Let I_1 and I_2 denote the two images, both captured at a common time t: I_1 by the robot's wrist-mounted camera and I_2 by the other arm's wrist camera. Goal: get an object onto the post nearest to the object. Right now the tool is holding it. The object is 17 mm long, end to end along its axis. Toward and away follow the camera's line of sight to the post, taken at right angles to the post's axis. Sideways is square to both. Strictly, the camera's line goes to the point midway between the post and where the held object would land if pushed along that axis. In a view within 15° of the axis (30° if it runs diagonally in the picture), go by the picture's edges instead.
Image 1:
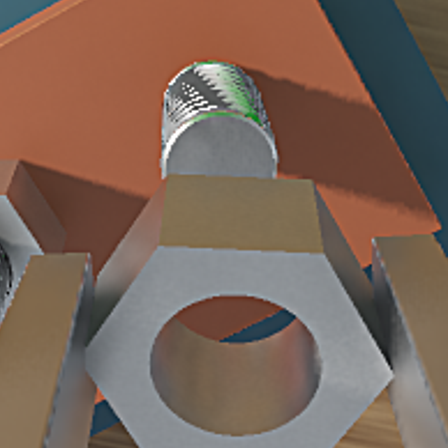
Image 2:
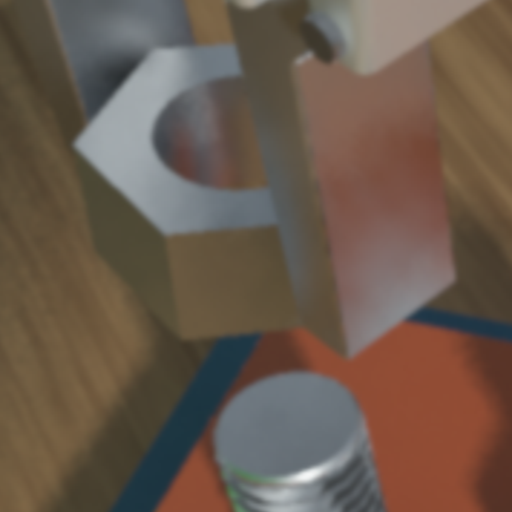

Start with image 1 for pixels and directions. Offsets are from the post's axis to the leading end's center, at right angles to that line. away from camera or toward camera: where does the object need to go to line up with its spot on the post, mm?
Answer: toward camera, 2.8 mm
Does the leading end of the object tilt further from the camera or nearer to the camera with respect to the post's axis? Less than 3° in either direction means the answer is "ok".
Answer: Nearer
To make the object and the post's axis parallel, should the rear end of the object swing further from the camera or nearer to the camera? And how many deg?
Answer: 5° nearer
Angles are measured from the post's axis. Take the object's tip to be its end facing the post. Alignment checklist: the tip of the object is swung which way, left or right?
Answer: right
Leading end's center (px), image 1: x=235, y=281
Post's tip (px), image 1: x=220, y=166
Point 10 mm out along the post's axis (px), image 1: x=224, y=192
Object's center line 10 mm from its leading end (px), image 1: x=235, y=329
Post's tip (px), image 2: x=287, y=424
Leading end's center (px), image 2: x=255, y=238
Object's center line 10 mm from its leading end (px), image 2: x=248, y=176
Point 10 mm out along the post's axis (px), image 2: x=272, y=373
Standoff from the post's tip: 32.0 mm
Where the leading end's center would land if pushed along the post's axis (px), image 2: x=304, y=411
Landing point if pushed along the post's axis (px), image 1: x=221, y=182
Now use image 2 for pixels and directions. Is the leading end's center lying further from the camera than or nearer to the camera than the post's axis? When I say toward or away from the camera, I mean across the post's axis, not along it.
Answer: Further
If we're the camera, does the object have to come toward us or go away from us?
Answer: toward us
